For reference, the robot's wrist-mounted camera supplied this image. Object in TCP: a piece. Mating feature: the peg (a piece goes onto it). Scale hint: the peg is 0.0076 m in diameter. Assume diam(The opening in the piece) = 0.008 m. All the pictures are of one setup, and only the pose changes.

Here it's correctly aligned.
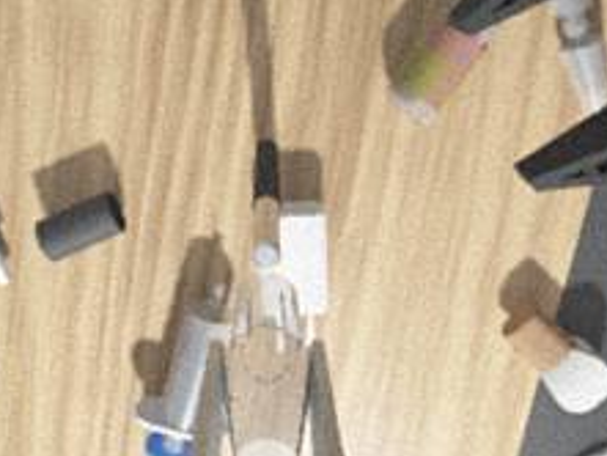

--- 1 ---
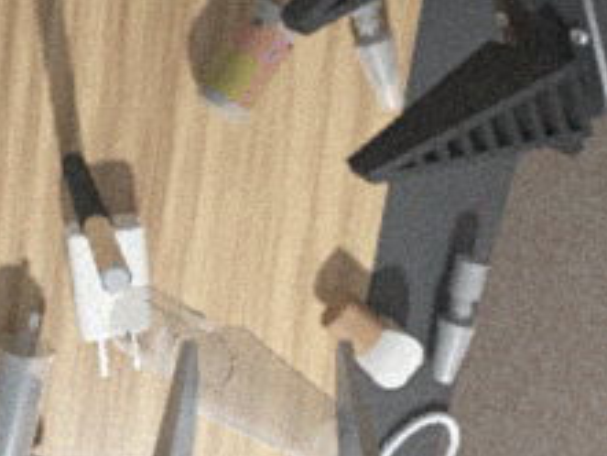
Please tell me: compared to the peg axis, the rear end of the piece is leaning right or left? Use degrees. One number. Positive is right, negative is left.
+21
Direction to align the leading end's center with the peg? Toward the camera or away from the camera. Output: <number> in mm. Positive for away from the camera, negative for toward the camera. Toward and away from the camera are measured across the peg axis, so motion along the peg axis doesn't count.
-1.0
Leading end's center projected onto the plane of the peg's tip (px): [123, 282]
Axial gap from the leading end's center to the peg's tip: 19.7 mm

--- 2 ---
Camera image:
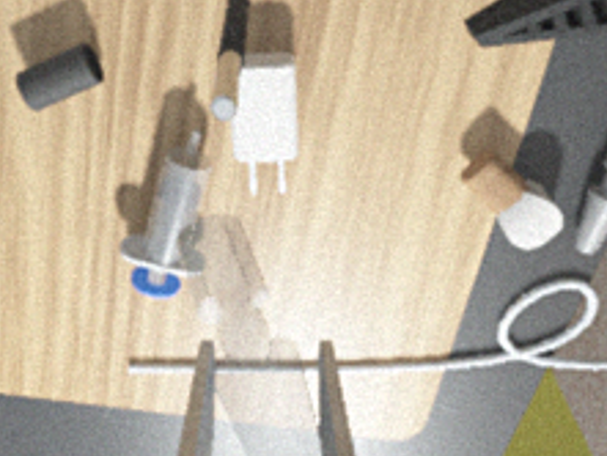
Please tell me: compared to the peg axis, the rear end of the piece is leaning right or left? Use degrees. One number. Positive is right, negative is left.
+22
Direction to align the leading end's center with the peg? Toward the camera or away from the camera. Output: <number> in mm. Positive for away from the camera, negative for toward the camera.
-3.7
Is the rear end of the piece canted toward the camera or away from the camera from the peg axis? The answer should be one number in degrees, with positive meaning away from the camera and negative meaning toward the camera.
+22
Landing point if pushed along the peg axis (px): [223, 121]
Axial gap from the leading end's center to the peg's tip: 59.9 mm

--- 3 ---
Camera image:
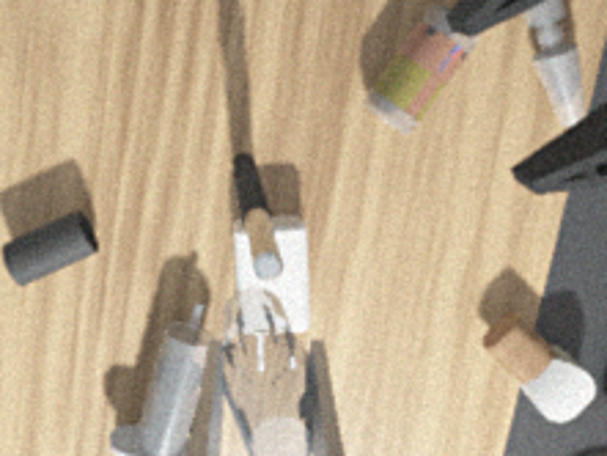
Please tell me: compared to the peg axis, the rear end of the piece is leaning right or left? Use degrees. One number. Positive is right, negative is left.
+1
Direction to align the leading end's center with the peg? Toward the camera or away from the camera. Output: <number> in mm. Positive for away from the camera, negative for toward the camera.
-3.9
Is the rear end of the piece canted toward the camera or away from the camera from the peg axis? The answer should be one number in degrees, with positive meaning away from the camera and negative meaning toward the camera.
-5
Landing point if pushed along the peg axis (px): [249, 287]
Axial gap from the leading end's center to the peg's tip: 18.4 mm

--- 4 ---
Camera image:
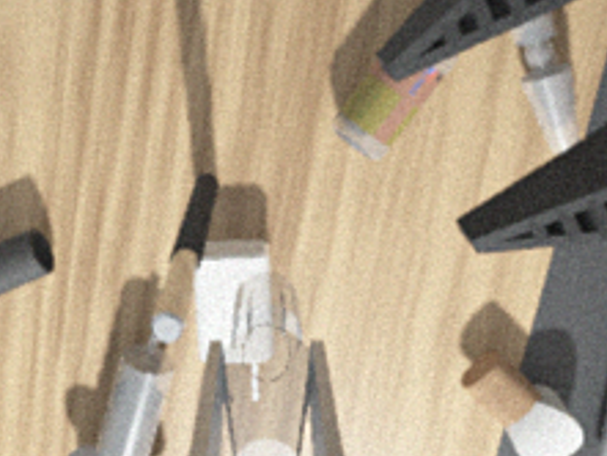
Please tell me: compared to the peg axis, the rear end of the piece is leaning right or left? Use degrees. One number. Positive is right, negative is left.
0
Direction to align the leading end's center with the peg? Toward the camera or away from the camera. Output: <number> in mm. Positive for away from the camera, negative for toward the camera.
+10.3
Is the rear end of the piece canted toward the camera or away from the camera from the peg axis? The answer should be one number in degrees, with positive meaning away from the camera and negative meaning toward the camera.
0
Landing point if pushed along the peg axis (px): [266, 300]
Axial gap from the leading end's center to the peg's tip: 0.4 mm

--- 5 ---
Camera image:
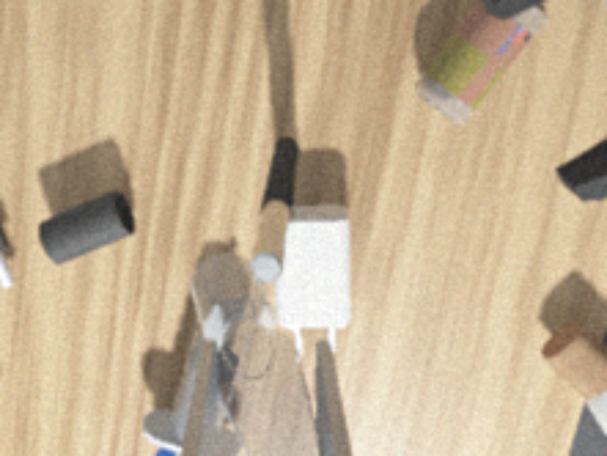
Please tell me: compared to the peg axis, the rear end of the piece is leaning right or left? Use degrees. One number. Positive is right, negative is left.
+20
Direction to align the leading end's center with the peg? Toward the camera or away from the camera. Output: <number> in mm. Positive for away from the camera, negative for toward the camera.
-2.0
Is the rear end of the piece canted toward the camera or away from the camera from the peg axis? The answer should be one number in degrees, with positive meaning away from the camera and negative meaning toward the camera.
+6
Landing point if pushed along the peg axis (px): [226, 268]
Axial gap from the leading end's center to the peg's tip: 6.7 mm

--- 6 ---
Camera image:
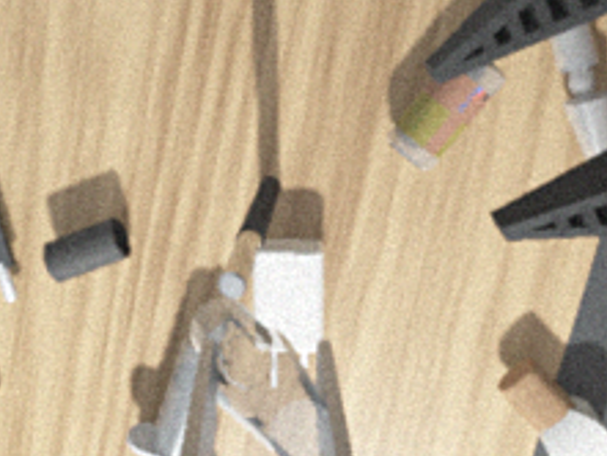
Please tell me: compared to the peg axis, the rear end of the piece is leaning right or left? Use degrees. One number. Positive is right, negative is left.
+16
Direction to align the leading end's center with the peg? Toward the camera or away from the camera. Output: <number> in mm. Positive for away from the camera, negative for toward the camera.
+2.4
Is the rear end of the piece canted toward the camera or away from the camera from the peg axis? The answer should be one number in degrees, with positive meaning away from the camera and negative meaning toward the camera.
-15
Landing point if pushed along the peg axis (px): [240, 280]
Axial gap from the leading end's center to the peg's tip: 32.3 mm

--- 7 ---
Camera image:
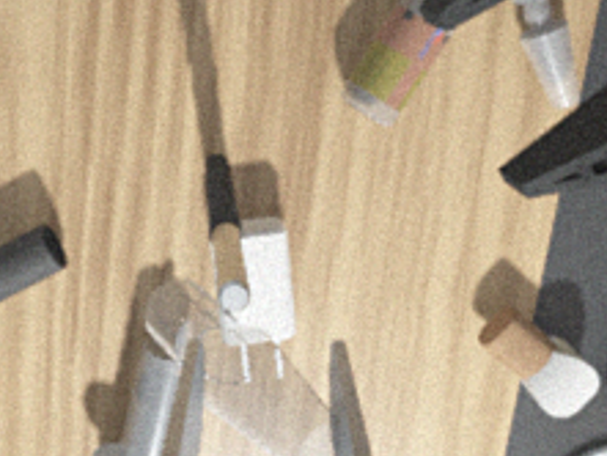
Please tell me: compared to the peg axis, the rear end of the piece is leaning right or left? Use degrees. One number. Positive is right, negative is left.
+24
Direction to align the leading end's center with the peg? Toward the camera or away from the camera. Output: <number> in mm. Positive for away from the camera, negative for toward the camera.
-0.6
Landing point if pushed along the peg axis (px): [175, 303]
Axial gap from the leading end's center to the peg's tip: 2.9 mm
